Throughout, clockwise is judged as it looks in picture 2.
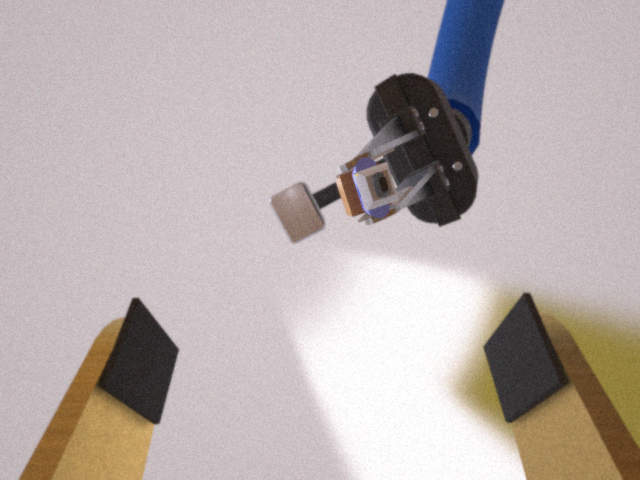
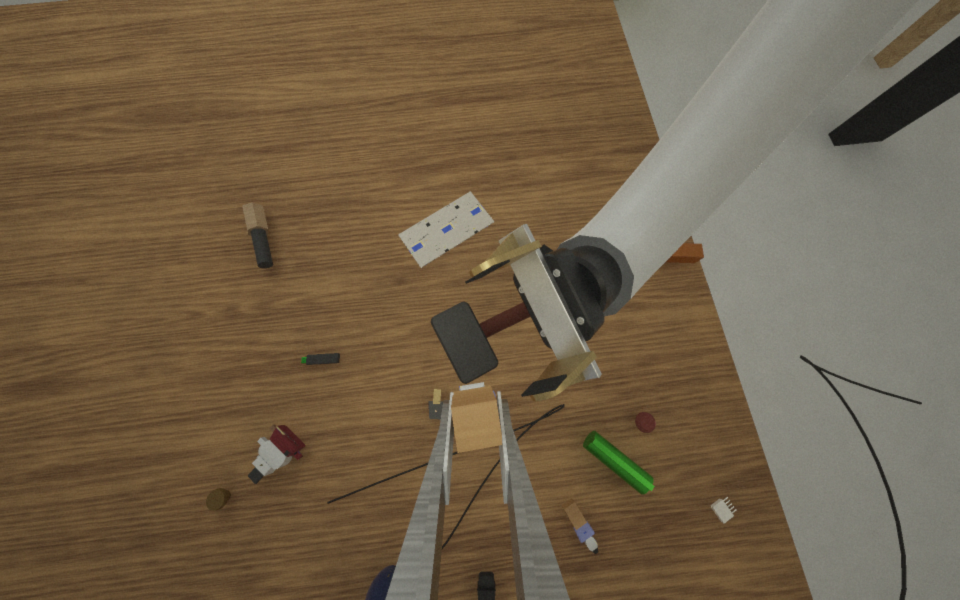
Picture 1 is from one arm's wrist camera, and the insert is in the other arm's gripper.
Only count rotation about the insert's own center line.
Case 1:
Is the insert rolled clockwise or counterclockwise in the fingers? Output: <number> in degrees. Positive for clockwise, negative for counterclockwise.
-8
